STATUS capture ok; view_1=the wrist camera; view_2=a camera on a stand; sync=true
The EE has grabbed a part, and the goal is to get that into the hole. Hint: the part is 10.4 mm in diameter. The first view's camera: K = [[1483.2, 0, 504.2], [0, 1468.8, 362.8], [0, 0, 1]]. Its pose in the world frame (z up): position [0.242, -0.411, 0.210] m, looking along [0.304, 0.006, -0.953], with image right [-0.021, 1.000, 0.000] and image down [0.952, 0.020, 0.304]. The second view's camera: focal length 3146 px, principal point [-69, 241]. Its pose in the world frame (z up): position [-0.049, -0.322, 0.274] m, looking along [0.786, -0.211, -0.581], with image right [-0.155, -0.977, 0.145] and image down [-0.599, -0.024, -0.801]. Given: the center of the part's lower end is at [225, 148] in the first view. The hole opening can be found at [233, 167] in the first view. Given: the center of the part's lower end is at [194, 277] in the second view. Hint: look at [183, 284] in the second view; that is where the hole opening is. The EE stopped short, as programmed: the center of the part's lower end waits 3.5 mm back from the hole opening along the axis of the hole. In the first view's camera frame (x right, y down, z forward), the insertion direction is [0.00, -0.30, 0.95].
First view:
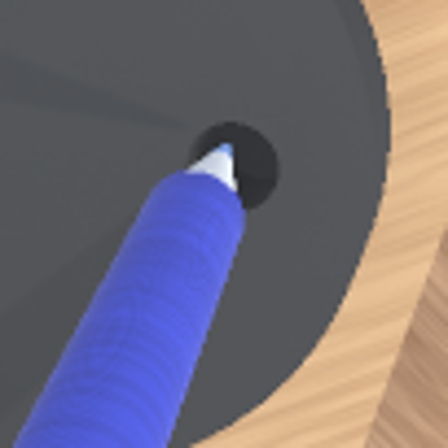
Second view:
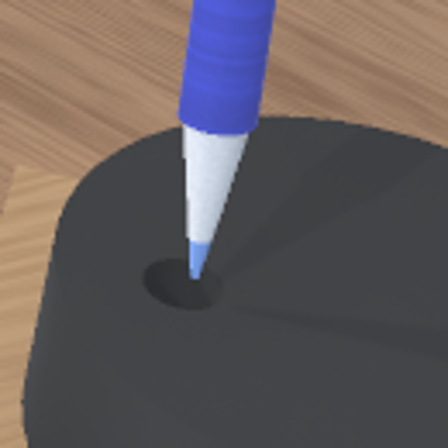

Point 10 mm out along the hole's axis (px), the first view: [218, 182]
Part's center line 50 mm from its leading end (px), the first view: [148, 320]
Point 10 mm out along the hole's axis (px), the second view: [197, 224]
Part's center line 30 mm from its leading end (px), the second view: [224, 72]
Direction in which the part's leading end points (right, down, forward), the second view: [-0.09, 0.88, 0.46]
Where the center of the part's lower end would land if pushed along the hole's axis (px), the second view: [189, 298]
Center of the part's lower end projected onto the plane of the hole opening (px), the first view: [230, 143]

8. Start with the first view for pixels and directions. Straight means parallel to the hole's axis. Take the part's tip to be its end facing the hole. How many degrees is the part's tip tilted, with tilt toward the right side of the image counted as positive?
-2°

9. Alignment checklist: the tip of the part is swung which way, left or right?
left

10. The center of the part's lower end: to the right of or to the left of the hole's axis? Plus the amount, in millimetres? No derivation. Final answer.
0 mm

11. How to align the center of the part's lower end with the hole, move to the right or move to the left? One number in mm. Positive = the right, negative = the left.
0

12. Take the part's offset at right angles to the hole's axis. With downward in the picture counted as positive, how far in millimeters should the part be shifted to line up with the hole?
+3 mm

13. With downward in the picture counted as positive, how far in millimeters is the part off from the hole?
-3 mm

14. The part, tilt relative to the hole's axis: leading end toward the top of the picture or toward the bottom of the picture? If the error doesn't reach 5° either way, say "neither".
Up

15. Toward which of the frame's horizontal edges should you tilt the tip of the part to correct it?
Toward the bottom edge

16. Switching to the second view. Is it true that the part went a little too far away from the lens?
No
